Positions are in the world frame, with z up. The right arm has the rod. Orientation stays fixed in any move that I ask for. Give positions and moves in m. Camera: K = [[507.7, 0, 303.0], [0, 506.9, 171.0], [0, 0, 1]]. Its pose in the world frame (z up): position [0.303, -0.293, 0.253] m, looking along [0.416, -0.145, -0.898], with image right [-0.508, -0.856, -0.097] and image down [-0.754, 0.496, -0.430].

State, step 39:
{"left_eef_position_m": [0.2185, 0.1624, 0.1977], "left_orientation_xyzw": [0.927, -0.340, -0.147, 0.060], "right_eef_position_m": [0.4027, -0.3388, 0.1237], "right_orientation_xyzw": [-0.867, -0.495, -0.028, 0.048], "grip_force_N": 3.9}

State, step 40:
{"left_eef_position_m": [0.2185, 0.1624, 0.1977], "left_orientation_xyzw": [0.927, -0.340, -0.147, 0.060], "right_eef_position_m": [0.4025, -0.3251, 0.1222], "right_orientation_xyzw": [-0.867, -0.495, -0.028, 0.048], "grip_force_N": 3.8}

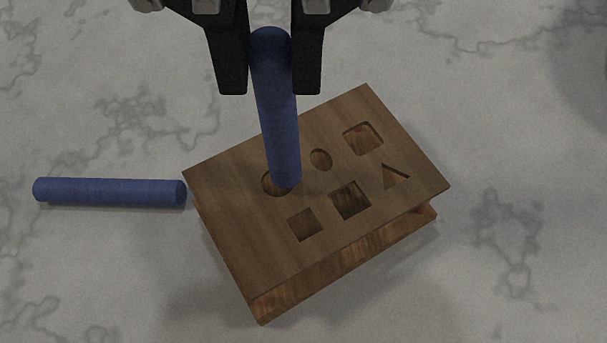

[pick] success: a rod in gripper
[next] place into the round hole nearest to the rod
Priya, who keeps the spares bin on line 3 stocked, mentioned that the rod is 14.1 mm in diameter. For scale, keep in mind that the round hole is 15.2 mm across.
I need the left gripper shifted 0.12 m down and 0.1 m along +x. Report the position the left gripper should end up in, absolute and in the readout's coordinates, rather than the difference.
[0.3185, 0.1624, 0.0777]
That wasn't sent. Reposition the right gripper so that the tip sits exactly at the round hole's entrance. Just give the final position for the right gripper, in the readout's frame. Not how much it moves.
[0.4047, -0.3210, 0.1170]
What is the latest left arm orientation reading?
[0.927, -0.340, -0.147, 0.060]
